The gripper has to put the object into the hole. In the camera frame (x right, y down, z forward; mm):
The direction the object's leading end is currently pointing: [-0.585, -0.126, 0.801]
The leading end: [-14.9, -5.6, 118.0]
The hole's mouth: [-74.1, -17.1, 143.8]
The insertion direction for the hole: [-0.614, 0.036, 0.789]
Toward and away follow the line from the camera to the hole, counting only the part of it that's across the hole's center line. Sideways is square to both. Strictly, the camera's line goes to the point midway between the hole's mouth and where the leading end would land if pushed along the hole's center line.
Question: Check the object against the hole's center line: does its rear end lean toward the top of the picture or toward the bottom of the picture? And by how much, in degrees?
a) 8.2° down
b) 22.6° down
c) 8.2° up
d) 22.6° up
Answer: a
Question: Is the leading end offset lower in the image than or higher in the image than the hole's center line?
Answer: Lower
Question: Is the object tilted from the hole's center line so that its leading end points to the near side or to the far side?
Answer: Far side
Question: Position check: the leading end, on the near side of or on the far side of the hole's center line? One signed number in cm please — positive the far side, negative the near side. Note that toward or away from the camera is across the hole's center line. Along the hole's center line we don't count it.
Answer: 2.46
